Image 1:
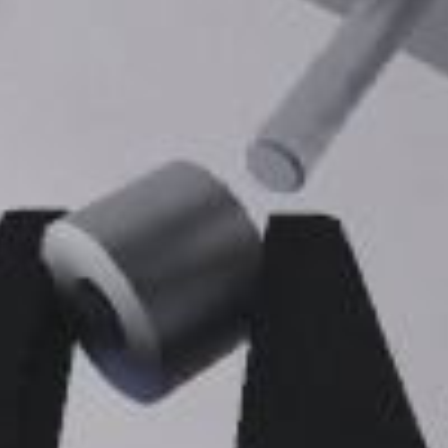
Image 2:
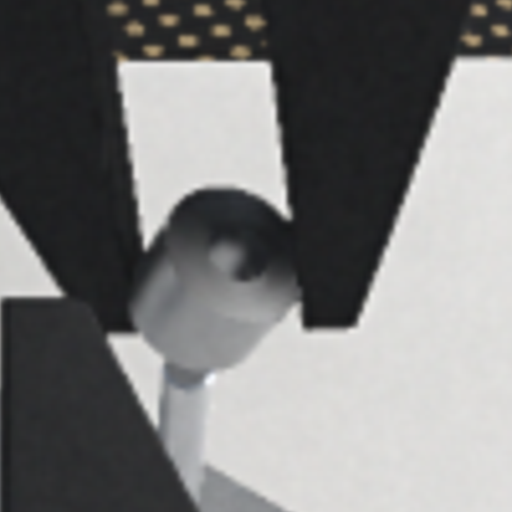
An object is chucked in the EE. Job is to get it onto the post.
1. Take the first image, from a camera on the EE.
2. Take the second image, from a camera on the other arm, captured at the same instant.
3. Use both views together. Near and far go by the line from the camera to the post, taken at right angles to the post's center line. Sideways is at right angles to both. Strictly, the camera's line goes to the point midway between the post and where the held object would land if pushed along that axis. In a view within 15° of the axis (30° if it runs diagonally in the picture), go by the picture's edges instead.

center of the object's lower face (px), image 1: [214, 247]
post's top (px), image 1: [271, 169]
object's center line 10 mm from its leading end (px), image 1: [133, 295]
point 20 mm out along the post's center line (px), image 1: [173, 306]
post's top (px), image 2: [189, 367]
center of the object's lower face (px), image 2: [195, 307]
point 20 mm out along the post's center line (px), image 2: [199, 261]
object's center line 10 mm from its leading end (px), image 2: [225, 267]
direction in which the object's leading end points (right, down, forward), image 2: [-0.25, 0.53, 0.81]
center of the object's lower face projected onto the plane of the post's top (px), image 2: [189, 367]
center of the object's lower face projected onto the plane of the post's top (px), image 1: [271, 169]
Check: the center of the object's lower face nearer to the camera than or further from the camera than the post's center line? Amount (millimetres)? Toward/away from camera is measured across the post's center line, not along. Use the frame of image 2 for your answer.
0.0 mm
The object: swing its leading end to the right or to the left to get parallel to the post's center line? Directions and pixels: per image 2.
right
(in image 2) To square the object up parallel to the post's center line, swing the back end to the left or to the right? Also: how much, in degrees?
left, 18°
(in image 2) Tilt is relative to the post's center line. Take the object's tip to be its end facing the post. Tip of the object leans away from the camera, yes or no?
Yes
